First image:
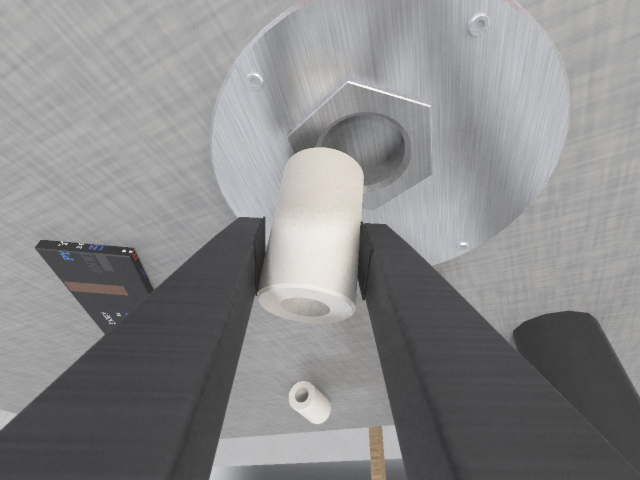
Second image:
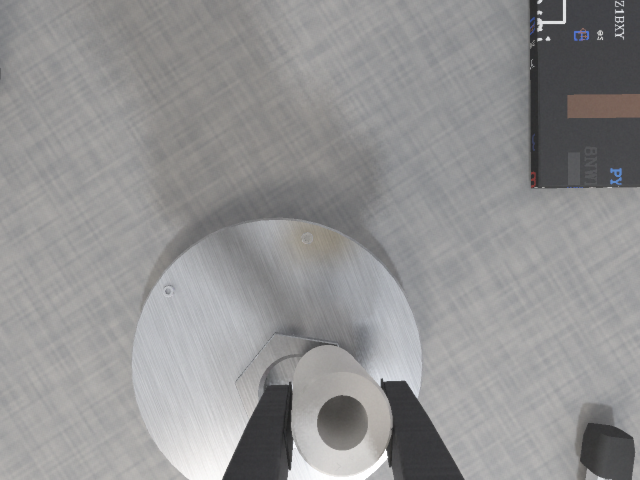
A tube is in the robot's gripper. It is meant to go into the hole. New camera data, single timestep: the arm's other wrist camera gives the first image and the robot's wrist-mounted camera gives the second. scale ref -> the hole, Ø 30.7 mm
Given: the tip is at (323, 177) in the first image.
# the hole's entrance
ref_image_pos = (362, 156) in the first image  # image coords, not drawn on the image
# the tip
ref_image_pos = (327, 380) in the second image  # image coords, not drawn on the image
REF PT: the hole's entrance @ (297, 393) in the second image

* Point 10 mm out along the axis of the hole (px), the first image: (363, 174)
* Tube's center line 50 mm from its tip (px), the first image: (305, 306)
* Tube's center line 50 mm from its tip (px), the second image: (342, 422)
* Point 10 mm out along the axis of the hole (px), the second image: (296, 404)
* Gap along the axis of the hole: 0.46 cm
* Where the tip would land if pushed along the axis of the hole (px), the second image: (327, 376)
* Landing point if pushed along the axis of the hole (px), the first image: (324, 169)

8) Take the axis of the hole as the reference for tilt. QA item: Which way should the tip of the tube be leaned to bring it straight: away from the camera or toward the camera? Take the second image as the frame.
The tip should be leaned 10° toward the camera.

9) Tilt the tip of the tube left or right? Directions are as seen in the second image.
Right

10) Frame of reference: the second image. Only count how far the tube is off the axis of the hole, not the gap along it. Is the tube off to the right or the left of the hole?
It's off to the right.

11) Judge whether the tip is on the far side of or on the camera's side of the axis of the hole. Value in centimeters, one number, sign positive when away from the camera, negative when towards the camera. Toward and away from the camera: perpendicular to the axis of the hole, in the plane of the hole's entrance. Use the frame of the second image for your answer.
-0.82

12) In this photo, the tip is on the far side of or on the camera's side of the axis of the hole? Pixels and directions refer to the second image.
Camera's side

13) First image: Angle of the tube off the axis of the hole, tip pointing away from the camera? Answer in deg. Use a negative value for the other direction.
-9

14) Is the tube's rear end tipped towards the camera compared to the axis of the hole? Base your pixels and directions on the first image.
No
